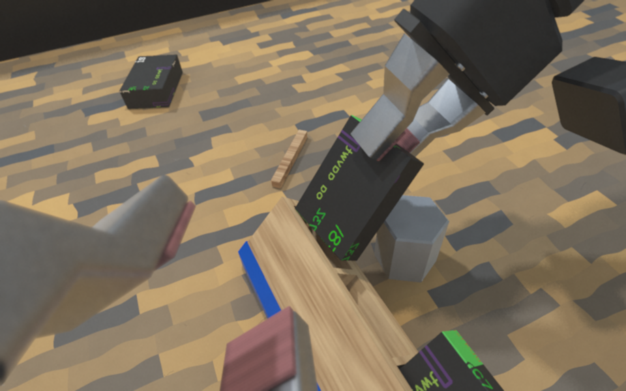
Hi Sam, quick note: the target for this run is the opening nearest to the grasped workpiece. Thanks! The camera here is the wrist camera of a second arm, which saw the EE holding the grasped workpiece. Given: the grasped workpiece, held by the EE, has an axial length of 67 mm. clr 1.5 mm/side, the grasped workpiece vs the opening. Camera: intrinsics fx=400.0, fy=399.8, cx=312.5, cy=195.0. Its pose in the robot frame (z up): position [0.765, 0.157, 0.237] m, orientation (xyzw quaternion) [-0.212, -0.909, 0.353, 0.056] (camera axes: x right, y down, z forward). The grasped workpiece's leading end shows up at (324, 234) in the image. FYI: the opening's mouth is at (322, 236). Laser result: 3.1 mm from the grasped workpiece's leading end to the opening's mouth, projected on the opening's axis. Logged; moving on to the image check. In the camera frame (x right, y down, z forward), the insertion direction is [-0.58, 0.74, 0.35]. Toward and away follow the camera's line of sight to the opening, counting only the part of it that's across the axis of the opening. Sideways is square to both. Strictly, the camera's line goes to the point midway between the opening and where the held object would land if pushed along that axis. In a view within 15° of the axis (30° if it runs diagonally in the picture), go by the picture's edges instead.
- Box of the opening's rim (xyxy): [293, 205, 352, 269]
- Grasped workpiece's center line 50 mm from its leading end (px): (369, 163)
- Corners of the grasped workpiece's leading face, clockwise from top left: (295, 209), (310, 211), (355, 260), (340, 260)
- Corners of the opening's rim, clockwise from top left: (293, 205), (312, 210), (352, 269), (333, 267)
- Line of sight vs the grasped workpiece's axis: 68°
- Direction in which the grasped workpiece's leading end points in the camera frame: [-0.50, 0.81, 0.31]
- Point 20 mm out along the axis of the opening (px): (342, 212)
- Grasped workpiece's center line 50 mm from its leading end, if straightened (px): (378, 170)
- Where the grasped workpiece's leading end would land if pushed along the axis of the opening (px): (321, 237)

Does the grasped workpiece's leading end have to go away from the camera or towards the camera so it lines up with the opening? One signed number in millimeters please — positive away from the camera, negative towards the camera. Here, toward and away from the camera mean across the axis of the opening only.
2

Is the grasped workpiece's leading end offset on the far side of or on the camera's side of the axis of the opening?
Camera's side

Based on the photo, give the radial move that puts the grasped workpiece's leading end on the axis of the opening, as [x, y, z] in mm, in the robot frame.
[-1.3, -1.5, -1.3]

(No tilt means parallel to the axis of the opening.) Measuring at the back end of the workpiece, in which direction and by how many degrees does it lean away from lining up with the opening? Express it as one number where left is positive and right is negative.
+7°

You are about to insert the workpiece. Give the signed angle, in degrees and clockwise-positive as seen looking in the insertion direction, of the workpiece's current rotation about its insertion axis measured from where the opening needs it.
-3°

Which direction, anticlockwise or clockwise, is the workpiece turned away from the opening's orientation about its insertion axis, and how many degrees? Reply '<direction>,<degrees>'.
anticlockwise,3

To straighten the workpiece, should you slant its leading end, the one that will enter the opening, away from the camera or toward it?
away

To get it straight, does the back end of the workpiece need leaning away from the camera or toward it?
Toward the camera

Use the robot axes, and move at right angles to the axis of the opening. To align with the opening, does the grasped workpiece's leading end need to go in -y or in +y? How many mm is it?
-y, 1 mm

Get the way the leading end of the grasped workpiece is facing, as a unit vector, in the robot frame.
[0.65, 0.13, -0.75]
